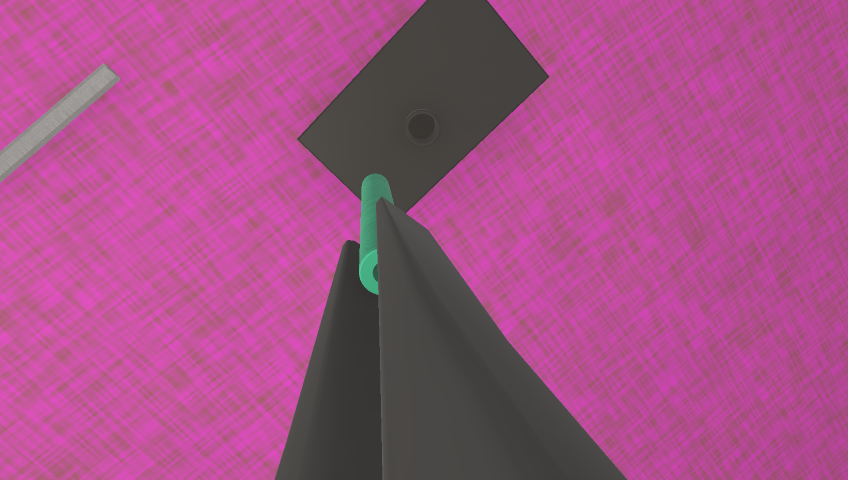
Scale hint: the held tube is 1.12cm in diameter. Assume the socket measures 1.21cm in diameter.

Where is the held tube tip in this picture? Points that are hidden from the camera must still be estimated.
[375, 187]

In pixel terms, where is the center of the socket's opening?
[422, 128]

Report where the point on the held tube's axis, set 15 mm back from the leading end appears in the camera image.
[376, 195]

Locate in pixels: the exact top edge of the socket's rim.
[422, 113]

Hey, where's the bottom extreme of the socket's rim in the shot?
[422, 143]

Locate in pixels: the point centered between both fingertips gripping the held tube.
[385, 236]

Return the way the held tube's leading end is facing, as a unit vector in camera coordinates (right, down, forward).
[-0.12, -0.31, 0.94]

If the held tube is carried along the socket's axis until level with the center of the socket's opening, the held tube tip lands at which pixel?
[377, 182]

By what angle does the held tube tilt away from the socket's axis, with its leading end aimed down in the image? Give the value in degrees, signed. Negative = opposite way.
0

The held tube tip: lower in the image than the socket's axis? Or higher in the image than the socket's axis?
lower

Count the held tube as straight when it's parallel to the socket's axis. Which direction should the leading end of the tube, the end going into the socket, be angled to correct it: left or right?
right

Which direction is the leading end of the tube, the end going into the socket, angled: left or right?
left
